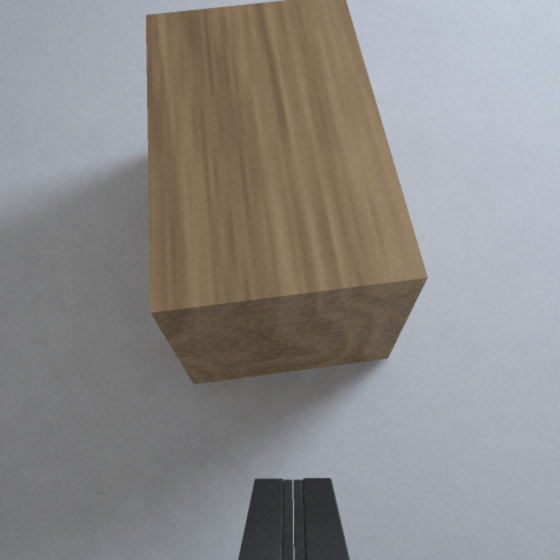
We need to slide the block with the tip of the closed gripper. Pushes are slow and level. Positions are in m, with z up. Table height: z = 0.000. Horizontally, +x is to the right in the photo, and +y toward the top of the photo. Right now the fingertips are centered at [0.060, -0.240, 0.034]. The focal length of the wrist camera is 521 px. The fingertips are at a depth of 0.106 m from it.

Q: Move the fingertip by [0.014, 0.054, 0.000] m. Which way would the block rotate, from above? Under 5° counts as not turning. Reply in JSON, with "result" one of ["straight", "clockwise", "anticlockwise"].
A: {"result": "anticlockwise"}

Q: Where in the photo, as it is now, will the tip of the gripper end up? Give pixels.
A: [346, 279]

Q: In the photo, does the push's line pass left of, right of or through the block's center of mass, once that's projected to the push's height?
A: Right of it
